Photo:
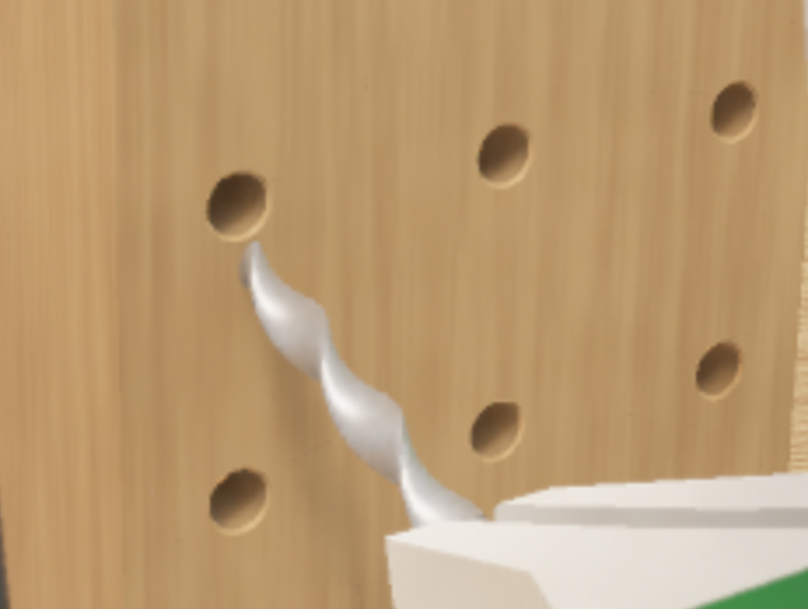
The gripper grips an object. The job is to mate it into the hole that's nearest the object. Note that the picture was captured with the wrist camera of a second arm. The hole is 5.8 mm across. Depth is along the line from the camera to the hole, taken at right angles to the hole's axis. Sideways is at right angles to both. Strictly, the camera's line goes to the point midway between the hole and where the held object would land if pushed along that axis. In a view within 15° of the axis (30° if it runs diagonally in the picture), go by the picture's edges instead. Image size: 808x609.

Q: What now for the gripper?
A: Tilt the object's tail end 13.8° toward the top of the picture and 10.8° to the near side, pivoting on its leading end. Shift the object 3.7 mm toward the top of the picture and 3.8 mm to the near side. Then guide it straight in.
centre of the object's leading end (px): x=251, y=264
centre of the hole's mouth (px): x=239, y=205
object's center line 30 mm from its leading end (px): x=425, y=493
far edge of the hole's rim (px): x=262, y=220
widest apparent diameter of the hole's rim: 67 px
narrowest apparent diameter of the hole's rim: 55 px
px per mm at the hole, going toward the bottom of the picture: 11.6
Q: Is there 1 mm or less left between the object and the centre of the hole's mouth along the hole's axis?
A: yes
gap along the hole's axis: 0.9 mm
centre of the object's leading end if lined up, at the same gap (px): x=244, y=208
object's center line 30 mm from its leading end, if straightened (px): x=439, y=391
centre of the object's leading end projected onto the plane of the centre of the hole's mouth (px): x=246, y=261
